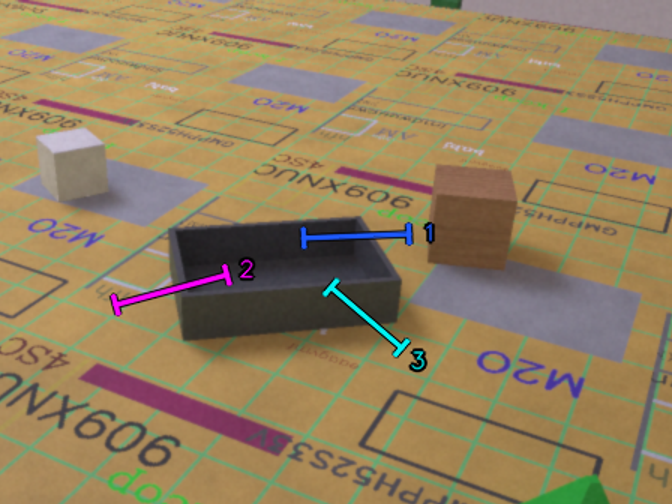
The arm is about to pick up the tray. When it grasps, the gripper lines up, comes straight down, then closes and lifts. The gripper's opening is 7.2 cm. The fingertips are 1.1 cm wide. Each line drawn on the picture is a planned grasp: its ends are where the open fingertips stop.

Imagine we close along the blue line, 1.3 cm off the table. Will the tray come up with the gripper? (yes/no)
no
